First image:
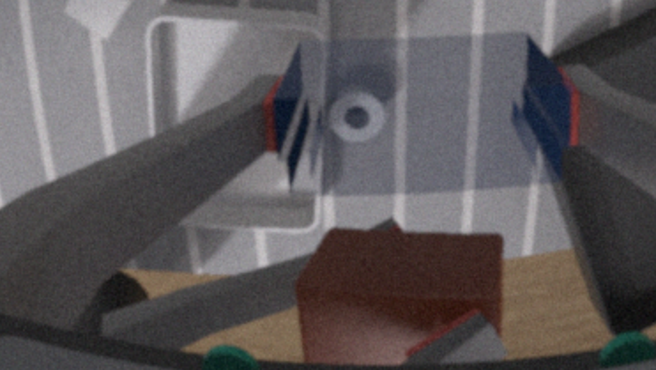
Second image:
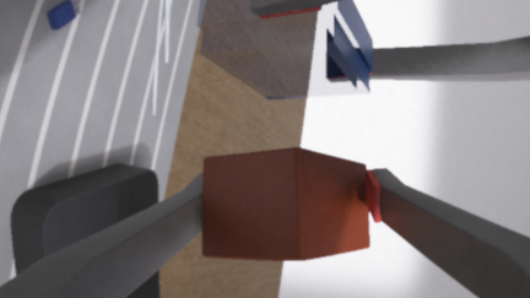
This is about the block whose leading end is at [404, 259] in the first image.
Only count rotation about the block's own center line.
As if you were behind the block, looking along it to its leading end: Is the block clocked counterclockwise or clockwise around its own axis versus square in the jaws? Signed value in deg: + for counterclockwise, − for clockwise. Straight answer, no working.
+29.7
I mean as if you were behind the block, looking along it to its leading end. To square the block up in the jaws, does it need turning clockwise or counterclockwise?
clockwise
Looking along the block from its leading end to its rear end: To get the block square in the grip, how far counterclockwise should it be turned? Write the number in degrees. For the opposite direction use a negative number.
+29.7
